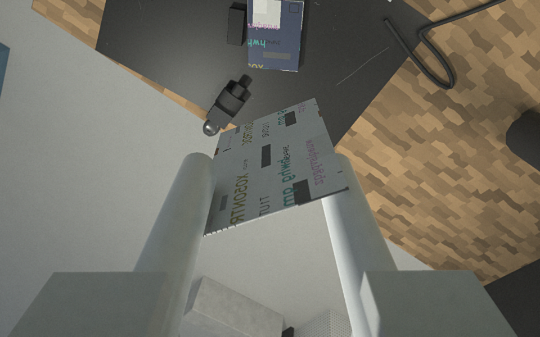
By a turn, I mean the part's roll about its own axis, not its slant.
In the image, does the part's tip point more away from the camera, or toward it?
Away
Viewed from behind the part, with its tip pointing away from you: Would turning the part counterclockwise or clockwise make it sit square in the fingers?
Clockwise
